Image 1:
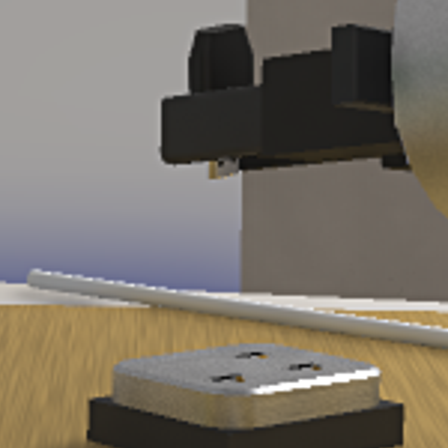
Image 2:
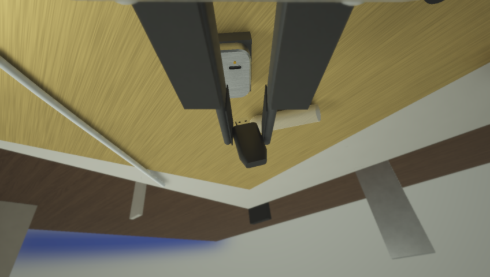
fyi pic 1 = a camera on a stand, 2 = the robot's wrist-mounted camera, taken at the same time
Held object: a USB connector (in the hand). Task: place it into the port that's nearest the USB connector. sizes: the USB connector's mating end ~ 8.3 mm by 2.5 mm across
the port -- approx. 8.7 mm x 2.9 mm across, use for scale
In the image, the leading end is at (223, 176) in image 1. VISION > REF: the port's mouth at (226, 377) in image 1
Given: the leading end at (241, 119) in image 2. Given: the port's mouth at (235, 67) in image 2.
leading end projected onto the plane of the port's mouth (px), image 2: (235, 70)
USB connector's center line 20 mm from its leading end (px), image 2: (250, 145)
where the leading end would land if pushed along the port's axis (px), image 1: (219, 376)

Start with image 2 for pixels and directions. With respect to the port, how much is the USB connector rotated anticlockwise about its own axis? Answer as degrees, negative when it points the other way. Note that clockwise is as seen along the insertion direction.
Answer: 0

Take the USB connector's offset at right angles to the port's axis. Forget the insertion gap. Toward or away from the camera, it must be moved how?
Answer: Toward the camera

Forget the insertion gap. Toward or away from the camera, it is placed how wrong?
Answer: Too far away from the camera

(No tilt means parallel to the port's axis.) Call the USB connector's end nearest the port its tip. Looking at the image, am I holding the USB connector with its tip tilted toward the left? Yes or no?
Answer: Yes

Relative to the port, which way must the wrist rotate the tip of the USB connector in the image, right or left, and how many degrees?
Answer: Right, 8 degrees
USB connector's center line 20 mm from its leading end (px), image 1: (221, 84)
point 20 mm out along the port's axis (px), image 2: (237, 88)
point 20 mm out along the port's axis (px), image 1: (228, 286)
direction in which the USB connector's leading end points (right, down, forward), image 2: [-0.26, -0.76, 0.60]
